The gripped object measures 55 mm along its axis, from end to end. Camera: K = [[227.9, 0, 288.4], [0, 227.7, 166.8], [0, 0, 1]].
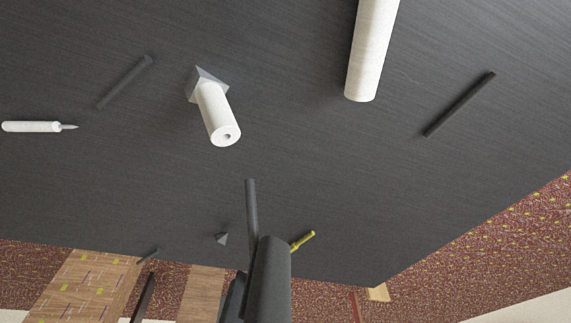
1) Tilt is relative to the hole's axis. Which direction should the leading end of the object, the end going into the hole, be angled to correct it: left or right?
left
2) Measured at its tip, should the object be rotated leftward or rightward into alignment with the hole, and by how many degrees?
Leftward, 16.7°
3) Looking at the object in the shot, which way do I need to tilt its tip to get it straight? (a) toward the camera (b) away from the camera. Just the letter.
b
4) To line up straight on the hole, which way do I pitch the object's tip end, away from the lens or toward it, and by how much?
Away from the lens, 8.5°
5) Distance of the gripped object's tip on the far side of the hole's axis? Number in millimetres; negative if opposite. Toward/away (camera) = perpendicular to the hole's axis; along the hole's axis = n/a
0.1
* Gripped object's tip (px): (249, 180)
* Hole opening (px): (226, 137)
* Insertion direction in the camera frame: [-0.41, -0.80, 0.44]
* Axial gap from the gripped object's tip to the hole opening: 31.9 mm
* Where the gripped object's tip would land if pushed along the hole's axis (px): (231, 135)
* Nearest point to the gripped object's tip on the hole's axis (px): (243, 182)
